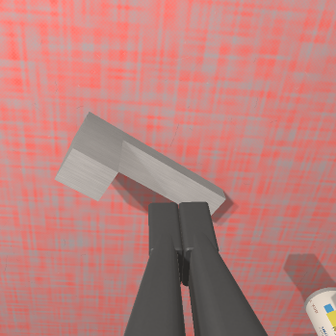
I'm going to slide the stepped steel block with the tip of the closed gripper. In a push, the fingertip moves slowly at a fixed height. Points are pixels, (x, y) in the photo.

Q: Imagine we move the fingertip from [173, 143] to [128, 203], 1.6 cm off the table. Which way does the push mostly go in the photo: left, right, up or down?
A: down

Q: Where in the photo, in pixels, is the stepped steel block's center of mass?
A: [128, 164]

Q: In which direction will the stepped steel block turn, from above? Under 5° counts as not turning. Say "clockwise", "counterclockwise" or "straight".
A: clockwise
